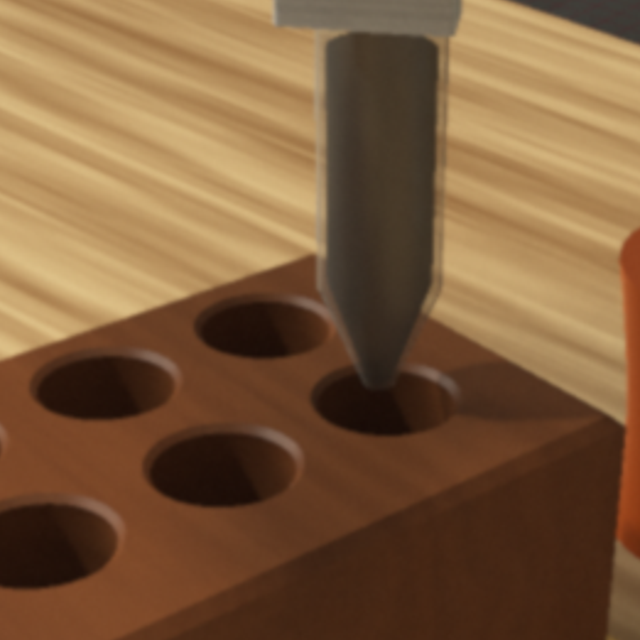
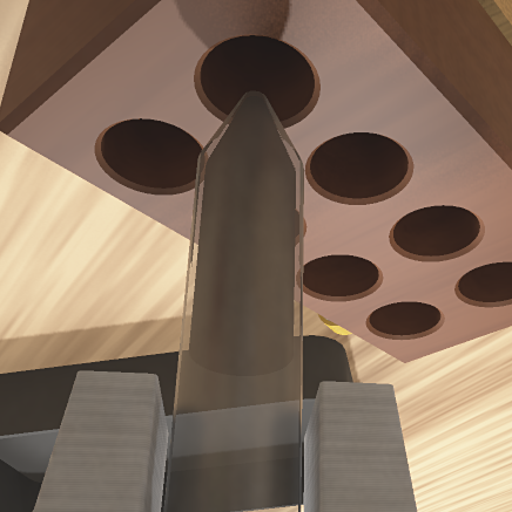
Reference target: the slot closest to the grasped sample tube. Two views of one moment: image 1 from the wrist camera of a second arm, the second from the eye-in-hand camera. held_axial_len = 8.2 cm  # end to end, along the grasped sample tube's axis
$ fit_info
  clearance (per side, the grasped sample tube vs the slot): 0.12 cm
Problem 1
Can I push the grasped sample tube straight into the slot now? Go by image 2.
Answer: Not yet. Move the grasped sample tube 0.1 cm nearer to the camera. Then push it straight in.
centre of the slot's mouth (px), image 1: x=386, y=397
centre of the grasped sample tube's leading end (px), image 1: x=378, y=382
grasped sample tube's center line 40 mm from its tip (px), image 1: x=381, y=91
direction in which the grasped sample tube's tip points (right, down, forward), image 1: [-0.03, 0.84, 0.53]
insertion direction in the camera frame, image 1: [-0.03, 0.84, 0.53]
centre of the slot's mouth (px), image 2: x=257, y=86
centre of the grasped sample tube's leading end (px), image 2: x=254, y=100
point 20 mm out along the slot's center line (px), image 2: x=252, y=185
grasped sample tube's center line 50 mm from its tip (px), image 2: x=239, y=387
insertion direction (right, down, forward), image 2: [-0.02, -0.88, 0.47]
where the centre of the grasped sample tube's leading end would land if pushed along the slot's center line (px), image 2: x=255, y=91
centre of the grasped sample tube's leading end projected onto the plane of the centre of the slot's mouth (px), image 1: x=378, y=395
